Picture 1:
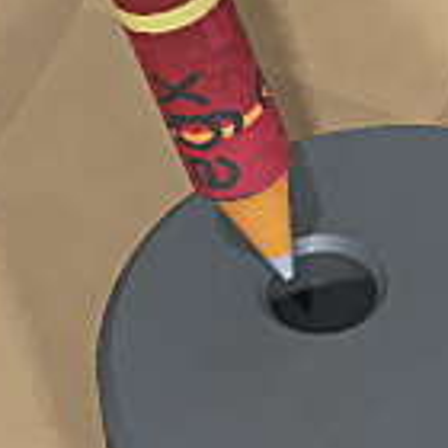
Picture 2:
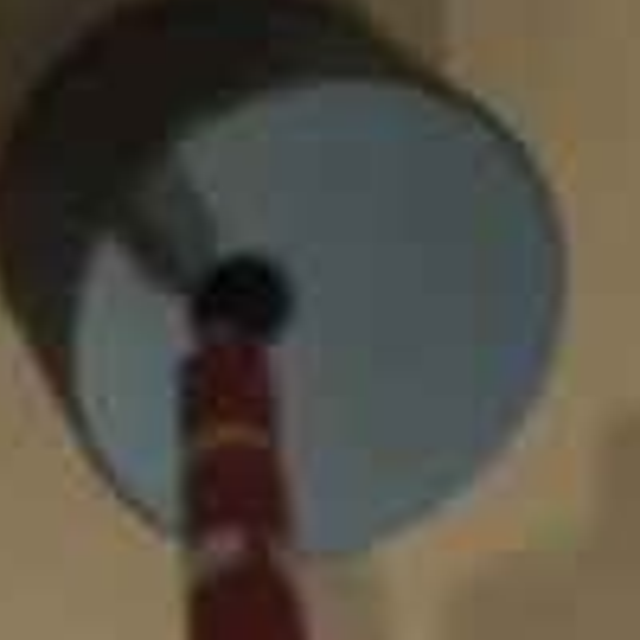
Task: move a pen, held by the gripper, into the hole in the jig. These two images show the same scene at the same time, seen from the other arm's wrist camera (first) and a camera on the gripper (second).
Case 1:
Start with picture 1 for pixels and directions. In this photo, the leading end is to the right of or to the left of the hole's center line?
left
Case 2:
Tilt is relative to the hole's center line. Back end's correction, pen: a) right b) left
a
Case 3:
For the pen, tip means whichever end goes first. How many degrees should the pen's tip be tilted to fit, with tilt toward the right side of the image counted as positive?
-14°
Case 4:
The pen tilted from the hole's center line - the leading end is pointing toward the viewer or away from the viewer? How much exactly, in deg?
5° toward
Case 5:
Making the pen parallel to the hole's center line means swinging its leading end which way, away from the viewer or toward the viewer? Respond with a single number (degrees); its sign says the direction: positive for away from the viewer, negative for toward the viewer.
5
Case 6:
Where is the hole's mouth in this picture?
(321, 284)
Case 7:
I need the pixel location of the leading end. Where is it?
(288, 275)
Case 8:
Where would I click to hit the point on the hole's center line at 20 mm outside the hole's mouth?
(313, 131)
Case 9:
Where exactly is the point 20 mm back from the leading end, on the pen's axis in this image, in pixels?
(221, 117)
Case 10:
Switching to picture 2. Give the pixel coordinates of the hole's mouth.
(241, 305)
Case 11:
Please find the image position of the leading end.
(219, 323)
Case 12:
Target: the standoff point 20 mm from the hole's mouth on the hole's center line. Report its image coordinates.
(304, 382)
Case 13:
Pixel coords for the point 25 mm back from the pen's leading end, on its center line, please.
(228, 430)
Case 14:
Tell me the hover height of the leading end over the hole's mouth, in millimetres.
2
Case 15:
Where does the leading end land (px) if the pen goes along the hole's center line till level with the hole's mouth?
(214, 318)
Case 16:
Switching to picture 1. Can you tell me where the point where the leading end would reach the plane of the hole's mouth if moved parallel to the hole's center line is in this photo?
(288, 287)
